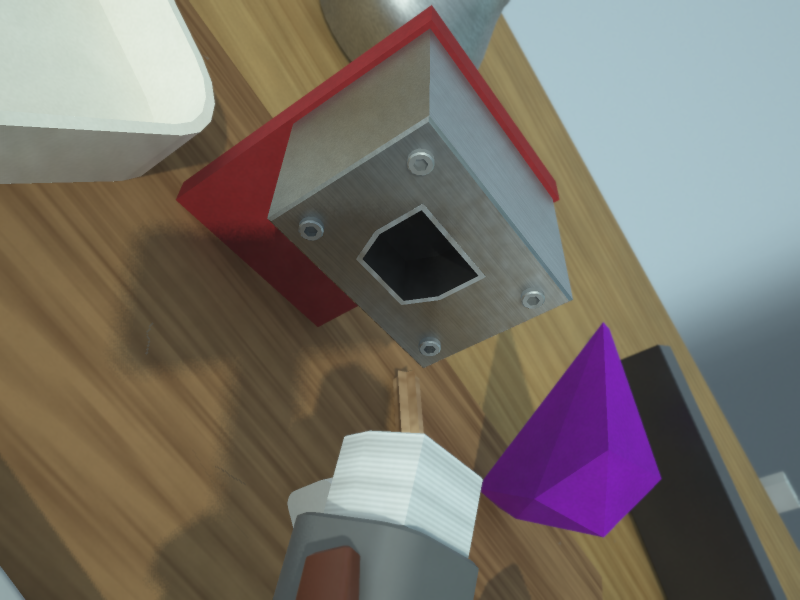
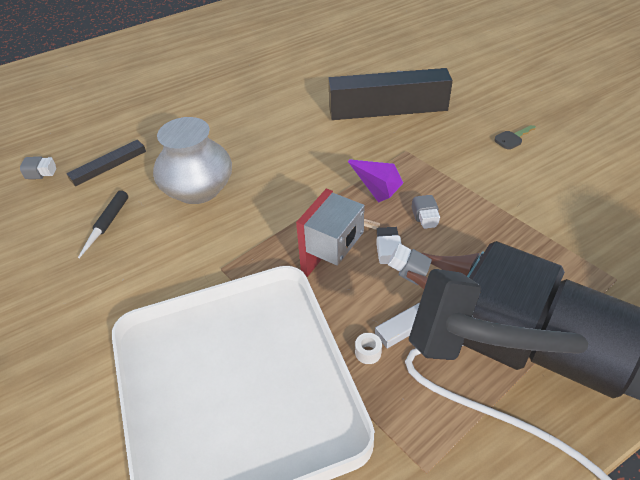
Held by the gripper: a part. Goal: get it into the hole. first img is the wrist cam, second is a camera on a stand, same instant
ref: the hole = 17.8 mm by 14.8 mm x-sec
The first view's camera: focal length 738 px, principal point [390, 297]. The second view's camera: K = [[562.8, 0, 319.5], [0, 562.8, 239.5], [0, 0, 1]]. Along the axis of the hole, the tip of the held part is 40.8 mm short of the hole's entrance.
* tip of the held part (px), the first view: [410, 453]
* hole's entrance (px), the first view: [416, 262]
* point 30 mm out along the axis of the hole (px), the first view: [413, 392]
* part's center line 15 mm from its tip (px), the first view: [384, 564]
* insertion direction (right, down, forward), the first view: [0.04, -0.68, 0.73]
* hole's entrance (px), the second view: [350, 237]
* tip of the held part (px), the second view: [393, 255]
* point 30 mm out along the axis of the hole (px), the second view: [381, 250]
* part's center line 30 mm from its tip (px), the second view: [424, 272]
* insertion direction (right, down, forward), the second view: [-0.85, -0.36, 0.38]
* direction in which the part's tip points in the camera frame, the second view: [-0.88, -0.48, 0.00]
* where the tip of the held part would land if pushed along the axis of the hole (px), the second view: [350, 237]
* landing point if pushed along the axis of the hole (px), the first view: [415, 263]

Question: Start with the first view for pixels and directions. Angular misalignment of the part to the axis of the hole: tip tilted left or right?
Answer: right

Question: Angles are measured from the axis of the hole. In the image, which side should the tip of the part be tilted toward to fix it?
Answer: Left

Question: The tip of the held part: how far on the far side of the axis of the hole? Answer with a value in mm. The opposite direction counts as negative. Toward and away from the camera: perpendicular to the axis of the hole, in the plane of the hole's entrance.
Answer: 0

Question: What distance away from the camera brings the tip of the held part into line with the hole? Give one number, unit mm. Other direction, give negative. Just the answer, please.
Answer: 0

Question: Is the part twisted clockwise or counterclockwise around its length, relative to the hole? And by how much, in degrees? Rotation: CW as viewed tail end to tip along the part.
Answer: clockwise, 8°

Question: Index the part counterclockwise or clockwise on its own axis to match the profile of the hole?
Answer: counterclockwise

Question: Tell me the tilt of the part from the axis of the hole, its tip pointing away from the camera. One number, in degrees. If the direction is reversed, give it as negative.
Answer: -20

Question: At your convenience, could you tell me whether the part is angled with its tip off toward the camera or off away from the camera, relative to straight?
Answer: Toward

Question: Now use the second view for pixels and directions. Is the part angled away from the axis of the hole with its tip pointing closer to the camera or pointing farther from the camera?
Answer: closer
